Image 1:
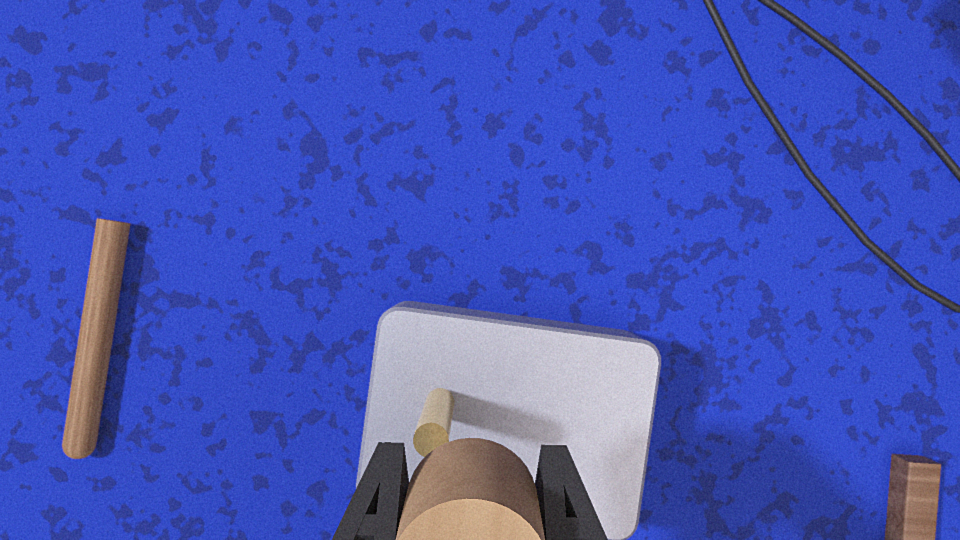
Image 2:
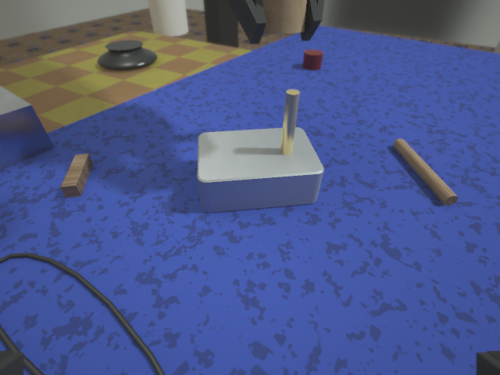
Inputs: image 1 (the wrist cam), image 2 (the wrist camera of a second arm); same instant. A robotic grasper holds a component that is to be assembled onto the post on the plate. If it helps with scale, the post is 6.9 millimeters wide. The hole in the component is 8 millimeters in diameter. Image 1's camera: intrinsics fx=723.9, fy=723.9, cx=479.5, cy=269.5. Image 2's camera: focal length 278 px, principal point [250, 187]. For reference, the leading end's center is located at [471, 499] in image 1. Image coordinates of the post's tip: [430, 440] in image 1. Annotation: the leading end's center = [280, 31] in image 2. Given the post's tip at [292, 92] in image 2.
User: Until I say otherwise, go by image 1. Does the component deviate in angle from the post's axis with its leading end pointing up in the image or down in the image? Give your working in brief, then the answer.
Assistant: Leading end at [471, 499]
10 mm back along its center line: [471, 531]
If it were straight, that would be at [471, 523]
The difference has a component of 7.7 px down in the image
At about 7.03 px/mm, that's 7.7 / 7.03 = 1.1 mm
Its back end leans asin(1.1 / 10) = 6° that way, so its leading end points up in the image
So: Up

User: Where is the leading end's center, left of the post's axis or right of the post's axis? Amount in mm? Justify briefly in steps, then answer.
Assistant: Leading end at [471, 499], post at [430, 440]
Gap along the axis ≈ 27.3 mm
Pushed straight on, it lands at [472, 451]
Its miss has a component of 41.9 px right
Scale that way ≈ 5.19 px/mm
Offset = 41.9 / 5.19 = 8.1 mm
So: Right, 8.1 mm

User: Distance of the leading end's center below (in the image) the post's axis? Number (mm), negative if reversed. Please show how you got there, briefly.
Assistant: Leading end at [471, 499], post at [430, 440]
Gap along the axis ≈ 27.3 mm
Pushed straight on, it lands at [472, 451]
Its miss has a component of 11.2 px down in the image
Scale that way ≈ 5.16 px/mm
Offset = 11.2 / 5.16 = 2.2 mm
So: 2.2

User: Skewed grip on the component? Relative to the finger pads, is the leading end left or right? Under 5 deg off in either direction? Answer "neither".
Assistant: neither
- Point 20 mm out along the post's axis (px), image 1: [423, 471]
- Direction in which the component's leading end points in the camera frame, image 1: [0.00, -0.13, 0.99]
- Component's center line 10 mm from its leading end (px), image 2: [282, 4]
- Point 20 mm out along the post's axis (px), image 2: [297, 49]
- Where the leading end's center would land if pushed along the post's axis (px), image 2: [276, 91]

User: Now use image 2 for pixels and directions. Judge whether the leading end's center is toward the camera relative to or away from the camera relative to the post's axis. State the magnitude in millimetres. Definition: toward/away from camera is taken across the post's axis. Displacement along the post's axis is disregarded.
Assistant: Toward, 1.1 mm

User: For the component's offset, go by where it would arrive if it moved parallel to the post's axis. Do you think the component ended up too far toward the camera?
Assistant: Yes

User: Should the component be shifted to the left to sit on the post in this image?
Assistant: No
